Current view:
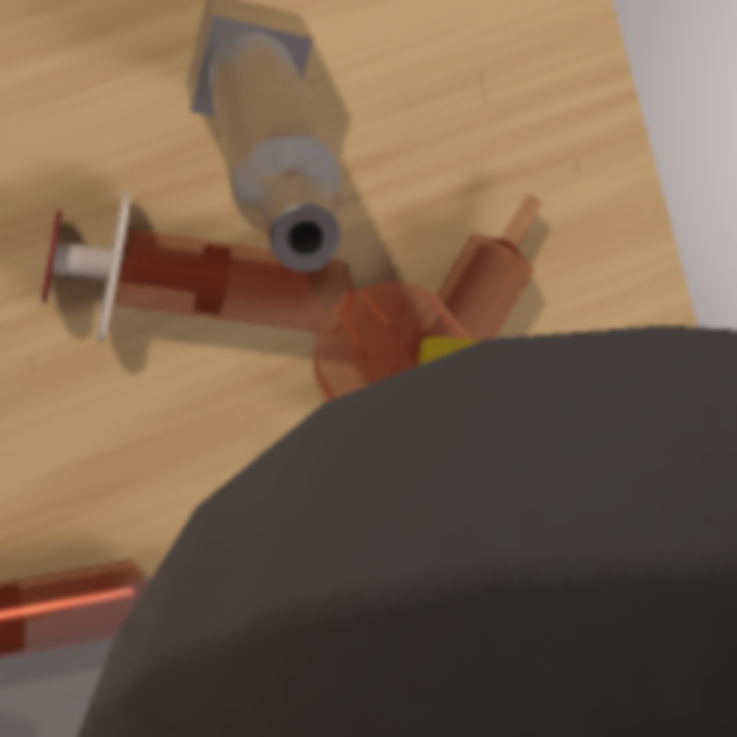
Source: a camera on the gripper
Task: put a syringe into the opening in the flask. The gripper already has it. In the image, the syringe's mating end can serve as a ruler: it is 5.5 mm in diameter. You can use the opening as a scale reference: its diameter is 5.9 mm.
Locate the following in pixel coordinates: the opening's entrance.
x=305, y=238

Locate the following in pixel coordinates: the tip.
x=354, y=305

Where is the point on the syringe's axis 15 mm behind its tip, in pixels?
x=381, y=346

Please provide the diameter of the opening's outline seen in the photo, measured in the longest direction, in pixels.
37 px

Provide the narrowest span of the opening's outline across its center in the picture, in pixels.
35 px

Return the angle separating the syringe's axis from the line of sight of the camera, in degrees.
26°

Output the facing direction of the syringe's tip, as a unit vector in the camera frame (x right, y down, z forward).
[-0.31, -0.27, 0.91]

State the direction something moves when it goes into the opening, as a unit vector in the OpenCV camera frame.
[-0.21, -0.28, 0.94]

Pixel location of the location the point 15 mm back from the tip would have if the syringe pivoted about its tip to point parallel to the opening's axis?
x=370, y=348

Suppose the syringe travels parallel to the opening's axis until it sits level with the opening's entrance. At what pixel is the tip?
x=329, y=238

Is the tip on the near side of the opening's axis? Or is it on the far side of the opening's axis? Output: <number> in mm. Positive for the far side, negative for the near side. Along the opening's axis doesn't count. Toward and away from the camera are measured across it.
1.3

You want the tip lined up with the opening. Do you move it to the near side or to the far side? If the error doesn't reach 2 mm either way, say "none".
none

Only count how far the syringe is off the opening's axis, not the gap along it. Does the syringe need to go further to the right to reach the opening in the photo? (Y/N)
N

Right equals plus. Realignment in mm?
-3.5 mm

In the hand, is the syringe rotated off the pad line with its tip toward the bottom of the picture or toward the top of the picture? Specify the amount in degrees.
0°
